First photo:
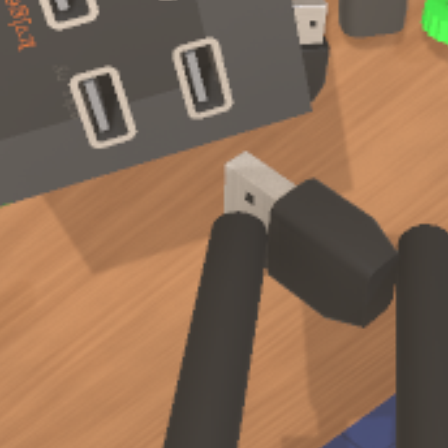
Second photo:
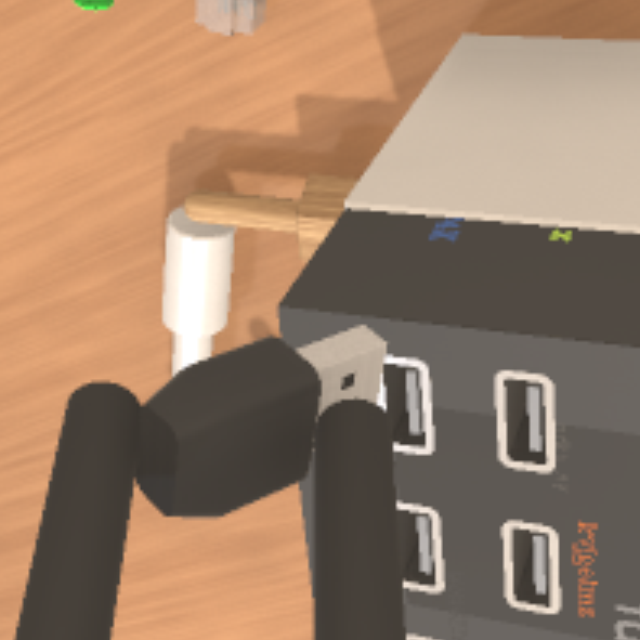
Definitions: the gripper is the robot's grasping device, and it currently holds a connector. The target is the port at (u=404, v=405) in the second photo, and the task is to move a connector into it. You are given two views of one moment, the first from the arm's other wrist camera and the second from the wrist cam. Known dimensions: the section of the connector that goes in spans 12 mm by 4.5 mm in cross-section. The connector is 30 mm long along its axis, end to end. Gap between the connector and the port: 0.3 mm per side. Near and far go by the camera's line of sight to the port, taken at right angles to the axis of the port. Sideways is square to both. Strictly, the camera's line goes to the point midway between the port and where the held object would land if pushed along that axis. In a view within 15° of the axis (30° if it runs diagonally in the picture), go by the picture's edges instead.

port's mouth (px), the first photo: (203, 79)
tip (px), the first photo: (233, 185)
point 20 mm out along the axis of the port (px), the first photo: (231, 157)
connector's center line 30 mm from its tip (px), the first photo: (380, 290)
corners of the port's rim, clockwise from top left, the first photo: (179, 52), (211, 43), (226, 104), (195, 113)
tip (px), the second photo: (369, 374)
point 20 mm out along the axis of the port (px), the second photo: (354, 504)
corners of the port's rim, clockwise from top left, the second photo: (382, 362), (420, 367), (426, 448), (389, 442)
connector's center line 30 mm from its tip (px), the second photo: (157, 460)
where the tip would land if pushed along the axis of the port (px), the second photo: (398, 321)
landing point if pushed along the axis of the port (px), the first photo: (217, 139)
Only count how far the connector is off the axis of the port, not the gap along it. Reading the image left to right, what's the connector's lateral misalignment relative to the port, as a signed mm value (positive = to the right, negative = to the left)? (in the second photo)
-6 mm
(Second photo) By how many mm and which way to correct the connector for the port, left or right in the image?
6 mm right
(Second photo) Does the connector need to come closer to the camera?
No.
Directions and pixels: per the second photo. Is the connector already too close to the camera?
Yes
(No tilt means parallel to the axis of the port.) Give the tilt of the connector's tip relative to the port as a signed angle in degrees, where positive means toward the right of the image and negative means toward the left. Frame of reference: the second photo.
+30°
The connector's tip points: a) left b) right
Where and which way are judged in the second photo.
b
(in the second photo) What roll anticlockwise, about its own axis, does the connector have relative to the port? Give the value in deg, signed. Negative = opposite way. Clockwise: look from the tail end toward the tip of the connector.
-11
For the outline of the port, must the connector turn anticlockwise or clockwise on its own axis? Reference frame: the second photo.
anticlockwise
